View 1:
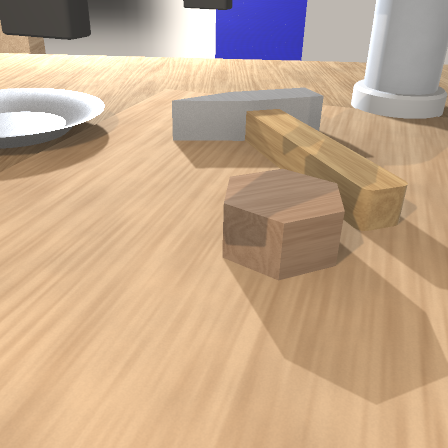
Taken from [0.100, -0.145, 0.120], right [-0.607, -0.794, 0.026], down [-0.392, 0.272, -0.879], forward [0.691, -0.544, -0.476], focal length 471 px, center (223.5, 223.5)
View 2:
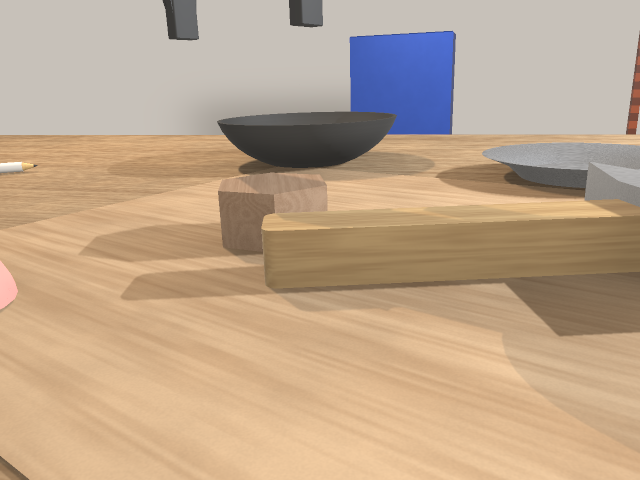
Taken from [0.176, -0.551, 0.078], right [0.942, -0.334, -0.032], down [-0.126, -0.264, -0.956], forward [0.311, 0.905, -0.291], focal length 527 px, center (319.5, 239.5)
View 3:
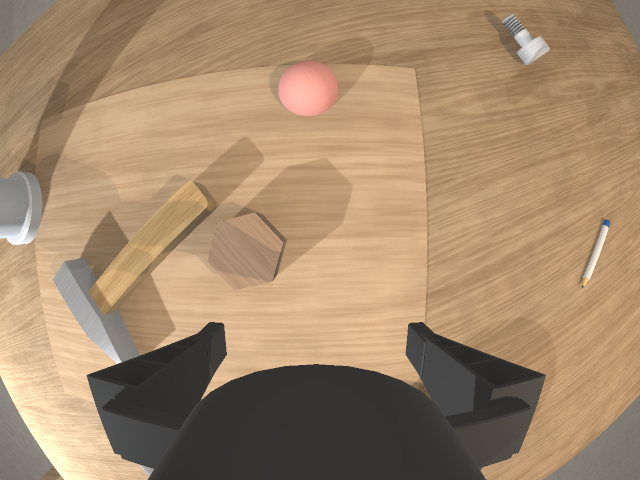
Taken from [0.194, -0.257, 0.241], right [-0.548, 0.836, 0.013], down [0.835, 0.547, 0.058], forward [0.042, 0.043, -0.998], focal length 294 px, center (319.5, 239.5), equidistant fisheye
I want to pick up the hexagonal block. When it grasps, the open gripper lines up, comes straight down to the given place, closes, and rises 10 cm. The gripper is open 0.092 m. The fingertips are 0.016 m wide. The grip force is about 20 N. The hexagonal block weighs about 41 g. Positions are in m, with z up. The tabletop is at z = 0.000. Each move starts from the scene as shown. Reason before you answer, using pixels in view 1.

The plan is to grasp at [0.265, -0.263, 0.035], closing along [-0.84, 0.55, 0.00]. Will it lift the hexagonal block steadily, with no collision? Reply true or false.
Open fingertips: [201, 142] and [210, 222]
Their height above the table: 0.035 m
Way in: clear.
Between the pads: nothing. They close 0.007 m short of it.
Answer: false

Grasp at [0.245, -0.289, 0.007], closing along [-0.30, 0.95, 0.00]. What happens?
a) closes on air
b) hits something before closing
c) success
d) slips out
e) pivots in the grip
Open fingertips: [216, 272] and [312, 198]
Their height above the table: 0.007 m
Way in: a finger hits the hammer at [336, 171].
Answer: b
